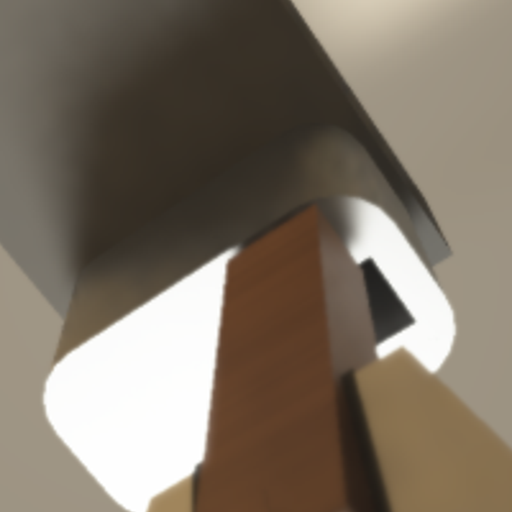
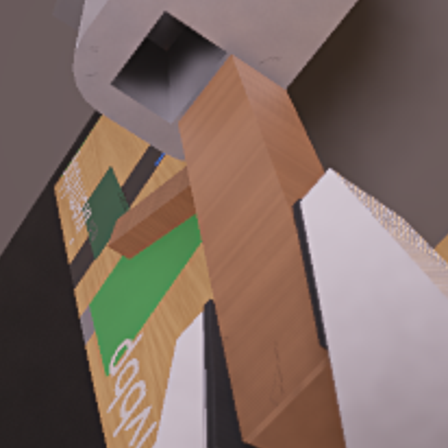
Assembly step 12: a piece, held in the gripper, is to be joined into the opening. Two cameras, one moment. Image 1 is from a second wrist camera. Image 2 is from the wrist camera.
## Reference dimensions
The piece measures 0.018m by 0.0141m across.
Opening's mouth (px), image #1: (347, 318)
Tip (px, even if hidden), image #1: (293, 264)
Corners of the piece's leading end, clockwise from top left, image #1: (230, 260), (314, 206), (357, 267), (273, 319)
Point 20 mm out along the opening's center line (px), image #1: (360, 373)
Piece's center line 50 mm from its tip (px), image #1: (298, 404)
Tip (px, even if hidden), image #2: (231, 105)
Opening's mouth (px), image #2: (168, 68)
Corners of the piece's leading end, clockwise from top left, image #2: (231, 56), (282, 89), (231, 152), (181, 121)
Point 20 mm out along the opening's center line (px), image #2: (170, 109)
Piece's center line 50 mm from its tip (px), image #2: (276, 241)
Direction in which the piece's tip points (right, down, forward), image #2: [-0.10, -0.42, 0.90]
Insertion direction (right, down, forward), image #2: [-0.04, -0.41, 0.91]
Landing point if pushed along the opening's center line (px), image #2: (230, 101)
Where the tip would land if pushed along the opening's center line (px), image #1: (293, 259)

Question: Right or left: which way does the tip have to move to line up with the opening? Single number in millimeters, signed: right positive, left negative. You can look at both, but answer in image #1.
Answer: 7

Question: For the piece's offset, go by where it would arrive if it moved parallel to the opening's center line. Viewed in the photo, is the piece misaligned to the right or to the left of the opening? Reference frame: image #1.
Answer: Left

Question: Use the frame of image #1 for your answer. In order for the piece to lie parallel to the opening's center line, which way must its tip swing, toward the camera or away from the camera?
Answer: Toward

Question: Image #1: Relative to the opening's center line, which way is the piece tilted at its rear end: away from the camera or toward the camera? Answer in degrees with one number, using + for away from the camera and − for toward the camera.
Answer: -2

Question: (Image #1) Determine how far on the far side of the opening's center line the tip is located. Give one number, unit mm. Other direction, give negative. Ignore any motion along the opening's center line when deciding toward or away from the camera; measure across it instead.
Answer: -13

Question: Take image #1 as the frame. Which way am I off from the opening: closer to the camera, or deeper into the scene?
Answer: Closer to the camera.

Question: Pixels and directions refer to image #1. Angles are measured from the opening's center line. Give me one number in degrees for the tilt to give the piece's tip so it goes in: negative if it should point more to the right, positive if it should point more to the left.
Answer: +2°
